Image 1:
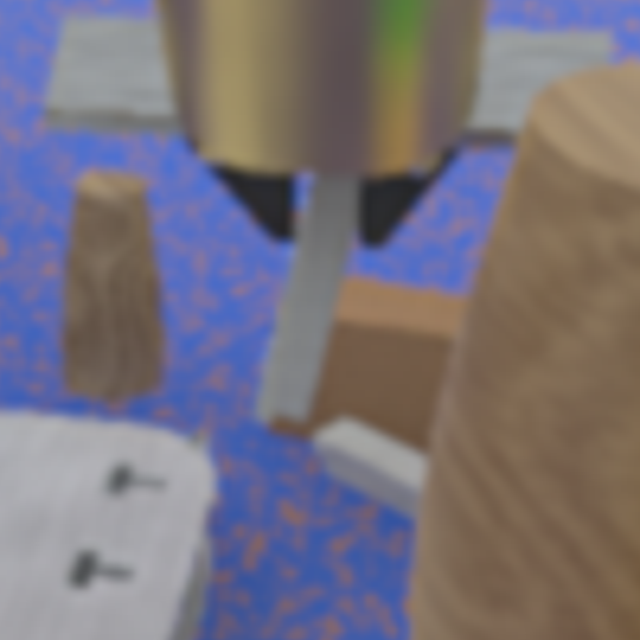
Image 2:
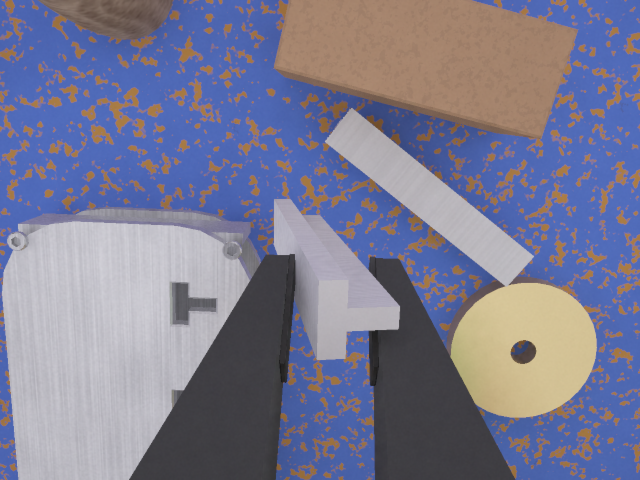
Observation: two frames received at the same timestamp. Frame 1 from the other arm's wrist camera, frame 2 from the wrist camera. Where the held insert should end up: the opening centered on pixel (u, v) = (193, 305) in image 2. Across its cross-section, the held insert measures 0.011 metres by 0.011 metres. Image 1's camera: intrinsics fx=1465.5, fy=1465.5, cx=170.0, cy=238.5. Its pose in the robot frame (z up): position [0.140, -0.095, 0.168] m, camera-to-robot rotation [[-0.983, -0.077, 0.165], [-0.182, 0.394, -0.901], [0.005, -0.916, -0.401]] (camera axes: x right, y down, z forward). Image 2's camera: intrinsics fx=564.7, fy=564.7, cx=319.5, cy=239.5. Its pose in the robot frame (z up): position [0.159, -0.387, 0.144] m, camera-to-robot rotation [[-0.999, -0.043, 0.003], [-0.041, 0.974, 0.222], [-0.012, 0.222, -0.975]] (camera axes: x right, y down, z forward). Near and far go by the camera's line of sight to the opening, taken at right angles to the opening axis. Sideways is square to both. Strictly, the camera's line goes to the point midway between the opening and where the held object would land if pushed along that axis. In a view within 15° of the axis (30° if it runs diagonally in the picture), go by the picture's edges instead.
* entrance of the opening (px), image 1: (136, 479)
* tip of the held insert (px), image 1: (280, 410)
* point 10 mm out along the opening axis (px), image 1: (136, 436)
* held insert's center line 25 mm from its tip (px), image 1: (307, 307)
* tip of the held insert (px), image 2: (296, 221)
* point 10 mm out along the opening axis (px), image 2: (184, 319)
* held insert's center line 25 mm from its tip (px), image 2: (313, 247)
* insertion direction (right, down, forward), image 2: [0.01, -0.22, 0.97]
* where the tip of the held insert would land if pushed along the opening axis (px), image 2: (297, 217)
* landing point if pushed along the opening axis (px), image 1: (280, 430)

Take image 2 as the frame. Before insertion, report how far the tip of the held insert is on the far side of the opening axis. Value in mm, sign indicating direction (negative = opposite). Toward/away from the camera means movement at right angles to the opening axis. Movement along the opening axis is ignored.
-33.0

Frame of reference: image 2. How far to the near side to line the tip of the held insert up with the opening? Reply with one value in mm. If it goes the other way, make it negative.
-33.0

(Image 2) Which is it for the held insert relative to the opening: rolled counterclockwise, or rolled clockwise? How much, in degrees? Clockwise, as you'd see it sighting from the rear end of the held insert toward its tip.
1° counterclockwise

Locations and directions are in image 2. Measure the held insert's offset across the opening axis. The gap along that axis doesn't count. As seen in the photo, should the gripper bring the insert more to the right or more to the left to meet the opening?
It should bring it more to the left.

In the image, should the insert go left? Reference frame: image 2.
Yes

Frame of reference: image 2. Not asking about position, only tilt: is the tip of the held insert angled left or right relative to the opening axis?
left

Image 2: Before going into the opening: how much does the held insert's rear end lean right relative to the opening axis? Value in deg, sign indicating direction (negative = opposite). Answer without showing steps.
9
